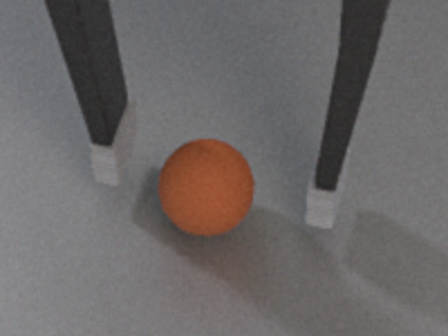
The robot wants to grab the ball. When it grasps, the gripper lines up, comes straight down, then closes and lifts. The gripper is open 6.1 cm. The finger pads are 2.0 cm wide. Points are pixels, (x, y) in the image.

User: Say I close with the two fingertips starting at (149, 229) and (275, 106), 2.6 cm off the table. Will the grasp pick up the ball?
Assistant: No.
